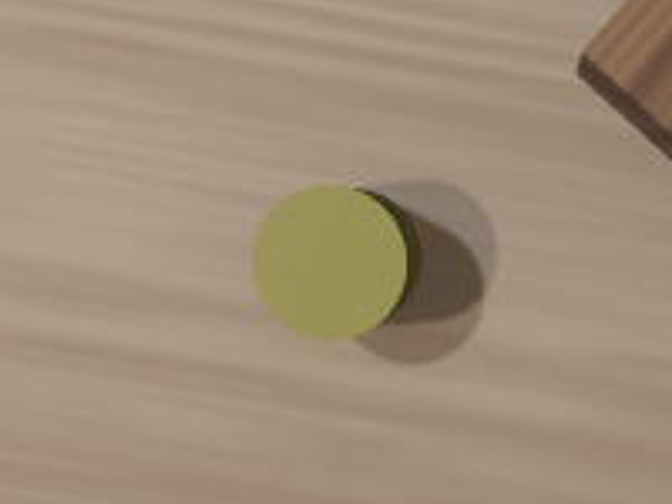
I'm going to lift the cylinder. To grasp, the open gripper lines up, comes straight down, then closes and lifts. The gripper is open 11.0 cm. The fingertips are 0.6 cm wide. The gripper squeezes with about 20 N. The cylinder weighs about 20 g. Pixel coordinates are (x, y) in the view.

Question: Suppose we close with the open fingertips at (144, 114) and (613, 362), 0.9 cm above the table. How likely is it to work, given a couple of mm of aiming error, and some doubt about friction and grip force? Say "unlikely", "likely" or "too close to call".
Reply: too close to call
